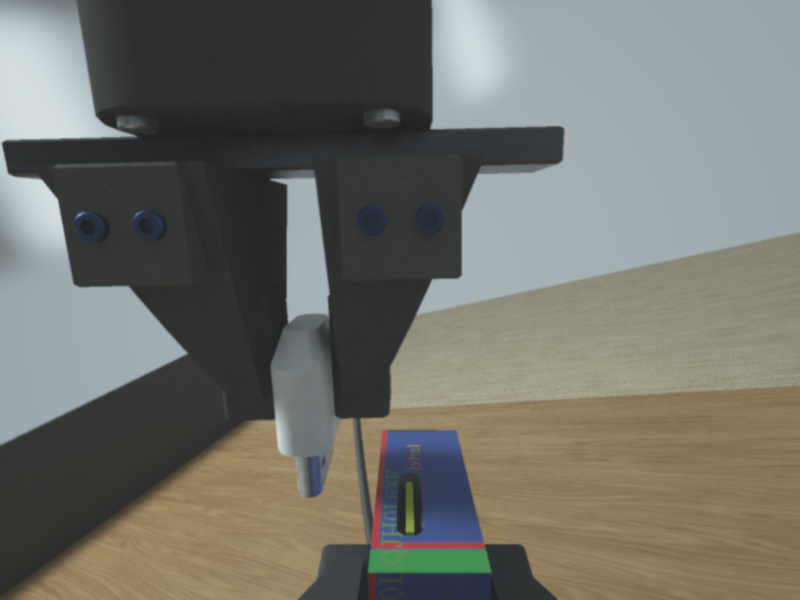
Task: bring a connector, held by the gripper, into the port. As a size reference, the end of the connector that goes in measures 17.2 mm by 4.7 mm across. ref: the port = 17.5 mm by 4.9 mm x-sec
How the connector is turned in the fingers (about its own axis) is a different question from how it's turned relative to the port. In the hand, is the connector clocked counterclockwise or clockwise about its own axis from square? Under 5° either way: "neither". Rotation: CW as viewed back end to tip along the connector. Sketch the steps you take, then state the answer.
Across its tip, its midline runs from (306, 471) to (328, 471)
Square in the fingers, that would run from (306, 471) to (328, 471)
So it's rolled about 0°
So: neither
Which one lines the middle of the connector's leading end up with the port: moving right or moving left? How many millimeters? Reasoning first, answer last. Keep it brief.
Tip at (317, 471), port at (409, 501)
Gap along the axis ≈ 0.2 mm
Pushed straight in, it lands at (317, 472)
Its miss has a component of 91.0 px left
Scale that way ≈ 4.95 px/mm
Offset = 91.0 / 4.95 = 18.4 mm
So: 18.4 mm right
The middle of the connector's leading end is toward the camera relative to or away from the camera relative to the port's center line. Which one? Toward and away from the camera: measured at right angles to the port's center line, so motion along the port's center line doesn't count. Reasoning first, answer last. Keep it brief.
Tip at (317, 471), port at (409, 501)
Gap along the axis ≈ 0.2 mm
Pushed straight in, it lands at (317, 472)
Its miss has a component of 35.4 px away from the camera
Scale that way ≈ 3.16 px/mm
Offset = 35.4 / 3.16 = 11.2 mm
So: away
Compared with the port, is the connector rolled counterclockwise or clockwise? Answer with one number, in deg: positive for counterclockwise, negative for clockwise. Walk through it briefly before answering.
Across its tip, its midline runs from (306, 471) to (328, 471)
Matched to the port, that would run from (306, 471) to (328, 471)
So it's rolled about 0°
So: 0
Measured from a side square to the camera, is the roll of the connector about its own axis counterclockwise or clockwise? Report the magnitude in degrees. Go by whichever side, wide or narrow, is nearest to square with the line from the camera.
14° clockwise
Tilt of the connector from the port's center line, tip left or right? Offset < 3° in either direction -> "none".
none
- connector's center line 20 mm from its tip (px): (311, 384)
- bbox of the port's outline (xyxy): [396, 473, 423, 535]
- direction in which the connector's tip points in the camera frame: [0.02, 0.98, 0.20]
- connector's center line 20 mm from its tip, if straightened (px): (313, 384)
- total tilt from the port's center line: 1°
